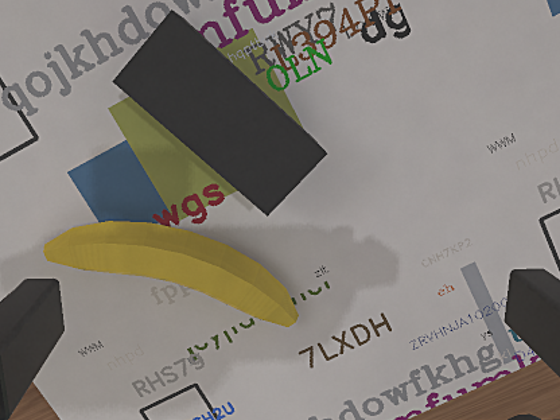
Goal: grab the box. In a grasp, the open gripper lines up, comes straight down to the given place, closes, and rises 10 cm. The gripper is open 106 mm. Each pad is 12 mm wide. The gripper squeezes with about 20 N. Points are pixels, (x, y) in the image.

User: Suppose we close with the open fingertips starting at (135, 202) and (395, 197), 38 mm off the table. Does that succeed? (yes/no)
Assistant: no
